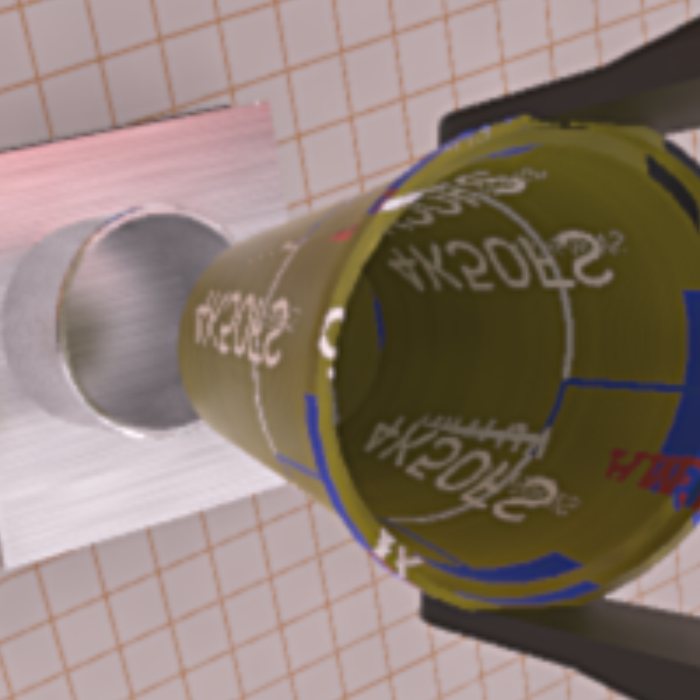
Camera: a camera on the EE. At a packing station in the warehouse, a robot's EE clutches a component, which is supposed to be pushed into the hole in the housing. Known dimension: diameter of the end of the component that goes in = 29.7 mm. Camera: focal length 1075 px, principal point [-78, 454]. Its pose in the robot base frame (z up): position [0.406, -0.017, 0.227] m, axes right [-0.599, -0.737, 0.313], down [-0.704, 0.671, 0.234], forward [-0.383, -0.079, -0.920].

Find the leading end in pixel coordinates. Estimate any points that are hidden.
[282, 342]
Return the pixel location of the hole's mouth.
[164, 322]
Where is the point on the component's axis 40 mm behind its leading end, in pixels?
[486, 365]
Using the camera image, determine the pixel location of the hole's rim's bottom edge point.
[161, 430]
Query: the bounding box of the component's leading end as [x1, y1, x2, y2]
[177, 229, 385, 452]
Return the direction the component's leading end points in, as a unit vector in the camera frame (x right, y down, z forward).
[-0.17, -0.16, 0.97]
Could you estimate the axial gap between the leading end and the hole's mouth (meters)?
0.020 m
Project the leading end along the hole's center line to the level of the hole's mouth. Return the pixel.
[200, 341]
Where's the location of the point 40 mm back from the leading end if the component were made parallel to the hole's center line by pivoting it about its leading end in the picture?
[531, 345]
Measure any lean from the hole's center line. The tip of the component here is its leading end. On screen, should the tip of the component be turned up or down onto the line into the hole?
down
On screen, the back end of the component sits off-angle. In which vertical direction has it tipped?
Down
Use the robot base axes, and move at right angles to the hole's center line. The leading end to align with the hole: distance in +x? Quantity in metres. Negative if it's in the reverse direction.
0.006
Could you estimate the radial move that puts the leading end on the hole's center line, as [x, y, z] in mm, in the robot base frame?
[6.2, 2.8, -0.6]
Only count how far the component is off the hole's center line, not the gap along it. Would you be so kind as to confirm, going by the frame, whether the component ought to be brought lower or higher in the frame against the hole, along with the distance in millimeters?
Higher, 3 mm
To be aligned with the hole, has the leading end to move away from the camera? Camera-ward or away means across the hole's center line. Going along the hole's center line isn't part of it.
no
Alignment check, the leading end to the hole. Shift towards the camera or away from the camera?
towards
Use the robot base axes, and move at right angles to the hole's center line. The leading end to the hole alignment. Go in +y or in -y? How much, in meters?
+y, 0.003 m
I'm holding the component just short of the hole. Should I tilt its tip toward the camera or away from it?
Toward the camera.
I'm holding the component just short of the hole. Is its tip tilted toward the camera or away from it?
Away from the camera.
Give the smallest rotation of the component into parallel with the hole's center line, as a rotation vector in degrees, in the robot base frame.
[7, -3, -1]
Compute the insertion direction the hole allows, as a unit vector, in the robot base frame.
[-0.12, 0.06, -0.99]
